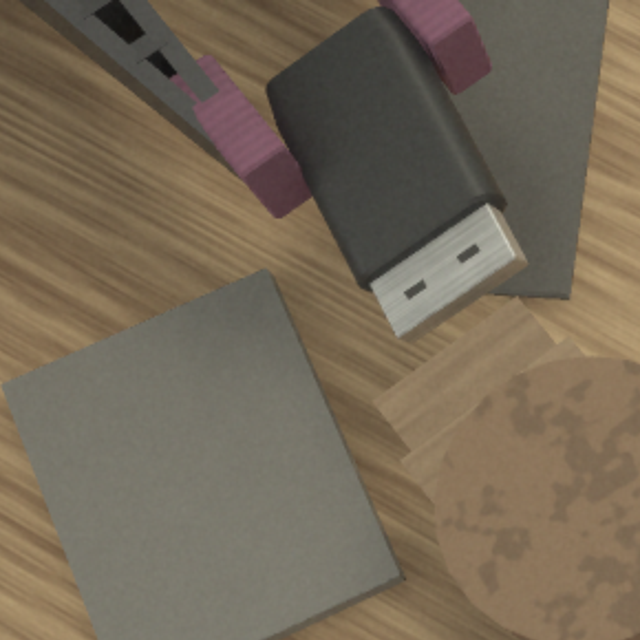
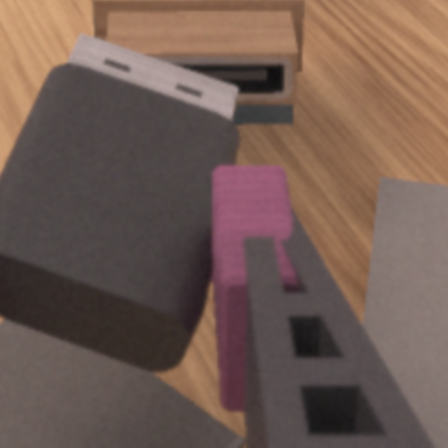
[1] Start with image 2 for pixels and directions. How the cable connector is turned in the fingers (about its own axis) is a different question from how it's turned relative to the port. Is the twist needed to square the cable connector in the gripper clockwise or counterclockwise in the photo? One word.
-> counterclockwise
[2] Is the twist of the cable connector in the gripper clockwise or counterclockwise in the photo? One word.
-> clockwise
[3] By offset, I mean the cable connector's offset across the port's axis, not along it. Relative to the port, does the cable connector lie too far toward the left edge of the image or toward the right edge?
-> It lies too far toward the left edge.
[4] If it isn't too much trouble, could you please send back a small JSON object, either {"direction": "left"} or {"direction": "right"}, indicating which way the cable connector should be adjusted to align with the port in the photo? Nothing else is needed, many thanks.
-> {"direction": "right"}
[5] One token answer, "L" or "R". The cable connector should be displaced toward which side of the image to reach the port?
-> R
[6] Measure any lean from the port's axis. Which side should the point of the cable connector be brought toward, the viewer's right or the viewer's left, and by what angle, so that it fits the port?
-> The viewer's left, 10°
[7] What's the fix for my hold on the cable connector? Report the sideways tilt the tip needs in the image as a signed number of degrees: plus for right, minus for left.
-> -10°
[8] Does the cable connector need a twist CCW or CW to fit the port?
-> It needs a 16° twist CCW.
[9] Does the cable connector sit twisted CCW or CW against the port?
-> It sits twisted 16° CW.
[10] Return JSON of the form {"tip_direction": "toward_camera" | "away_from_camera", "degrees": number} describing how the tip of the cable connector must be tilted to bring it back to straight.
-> {"tip_direction": "toward_camera", "degrees": 2}
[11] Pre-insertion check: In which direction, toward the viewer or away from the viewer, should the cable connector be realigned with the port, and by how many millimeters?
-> Away from the viewer, 4 mm
